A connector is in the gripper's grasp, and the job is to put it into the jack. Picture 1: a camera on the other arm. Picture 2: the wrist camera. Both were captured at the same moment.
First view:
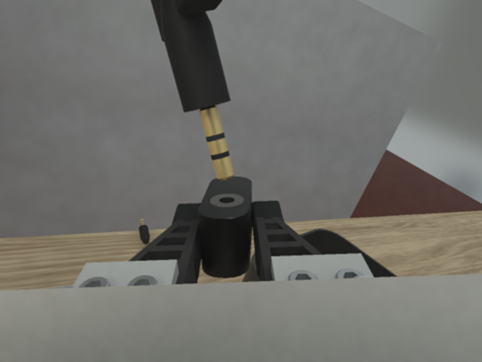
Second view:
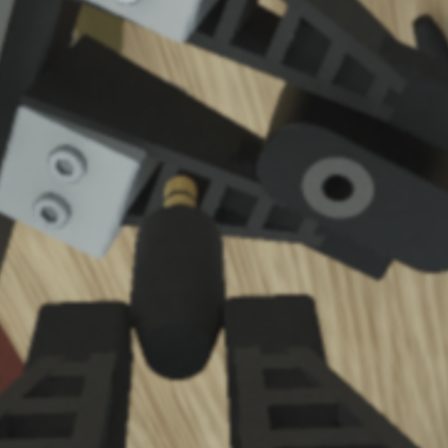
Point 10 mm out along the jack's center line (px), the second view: (328, 234)
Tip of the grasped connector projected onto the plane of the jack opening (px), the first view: (228, 233)
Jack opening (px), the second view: (337, 188)
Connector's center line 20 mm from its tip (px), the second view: (178, 272)

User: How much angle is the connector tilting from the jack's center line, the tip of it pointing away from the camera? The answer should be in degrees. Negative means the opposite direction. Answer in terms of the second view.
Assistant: +12

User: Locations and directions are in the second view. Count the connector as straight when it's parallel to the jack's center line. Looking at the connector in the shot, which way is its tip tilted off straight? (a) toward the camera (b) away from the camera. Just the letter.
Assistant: b
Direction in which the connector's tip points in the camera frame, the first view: [0.24, 0.95, 0.19]
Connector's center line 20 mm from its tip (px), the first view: (198, 73)

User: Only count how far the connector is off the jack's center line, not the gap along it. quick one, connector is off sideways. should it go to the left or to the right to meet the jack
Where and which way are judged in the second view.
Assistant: to the right
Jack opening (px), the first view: (226, 200)
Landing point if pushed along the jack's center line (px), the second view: (202, 136)
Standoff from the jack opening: 12 mm

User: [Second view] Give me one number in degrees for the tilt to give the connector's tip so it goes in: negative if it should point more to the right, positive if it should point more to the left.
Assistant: -10°

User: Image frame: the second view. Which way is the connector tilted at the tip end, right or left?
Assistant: Left

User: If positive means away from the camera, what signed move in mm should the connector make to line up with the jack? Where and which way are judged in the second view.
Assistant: +2 mm
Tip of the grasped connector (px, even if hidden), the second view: (180, 189)
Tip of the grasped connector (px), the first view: (226, 178)

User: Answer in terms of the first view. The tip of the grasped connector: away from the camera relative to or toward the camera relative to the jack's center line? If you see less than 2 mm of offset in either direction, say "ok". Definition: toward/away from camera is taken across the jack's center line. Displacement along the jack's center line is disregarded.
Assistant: Toward

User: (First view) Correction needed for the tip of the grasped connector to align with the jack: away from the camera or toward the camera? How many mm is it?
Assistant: 18 mm away

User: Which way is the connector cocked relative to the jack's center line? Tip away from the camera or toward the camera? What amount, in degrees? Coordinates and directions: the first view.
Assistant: 9° toward

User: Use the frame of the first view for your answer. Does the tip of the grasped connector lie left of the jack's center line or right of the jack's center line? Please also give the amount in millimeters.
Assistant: 0 mm
